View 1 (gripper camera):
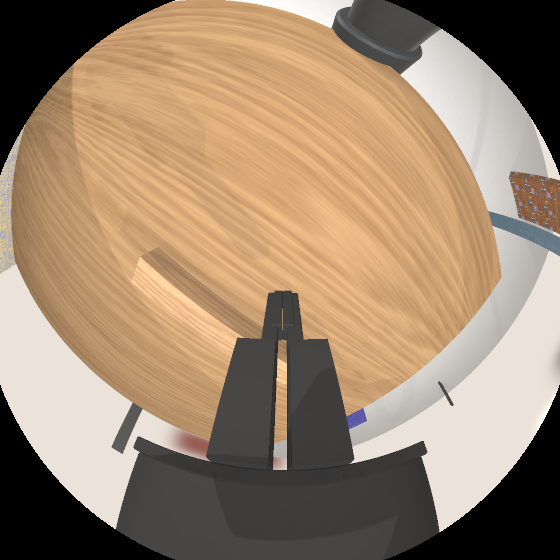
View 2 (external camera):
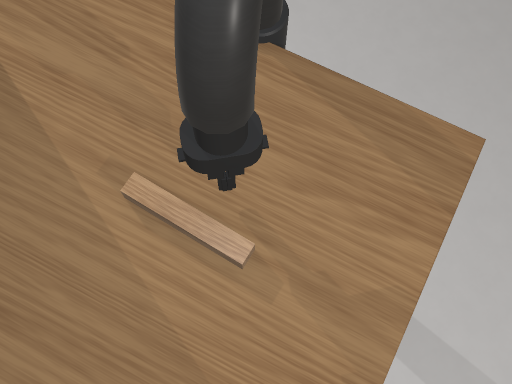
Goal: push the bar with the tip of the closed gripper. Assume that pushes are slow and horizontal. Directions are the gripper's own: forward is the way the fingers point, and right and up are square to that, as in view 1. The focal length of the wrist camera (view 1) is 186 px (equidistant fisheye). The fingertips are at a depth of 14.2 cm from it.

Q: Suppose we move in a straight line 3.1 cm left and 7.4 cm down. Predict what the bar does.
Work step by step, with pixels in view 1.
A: The push goes from (283, 297) to (251, 359).
In view 1, it goes mostly down.
The center of mass is at (220, 324). Projected to the push's height, it's at (219, 329).
The push's line passes right of the center of mass.
Pushing down, right of the center of mass, turns it clockwise.
Answer: It slides, and turns clockwise by about 20° (seen from above).

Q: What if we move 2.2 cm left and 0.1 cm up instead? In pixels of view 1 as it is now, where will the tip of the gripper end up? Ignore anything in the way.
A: (254, 295)

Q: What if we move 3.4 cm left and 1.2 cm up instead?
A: (237, 282)

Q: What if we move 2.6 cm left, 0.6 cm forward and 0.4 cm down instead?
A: (251, 297)

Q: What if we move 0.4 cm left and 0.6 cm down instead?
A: (277, 303)

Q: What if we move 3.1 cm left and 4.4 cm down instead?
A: (247, 338)

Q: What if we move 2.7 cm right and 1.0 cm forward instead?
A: (316, 291)
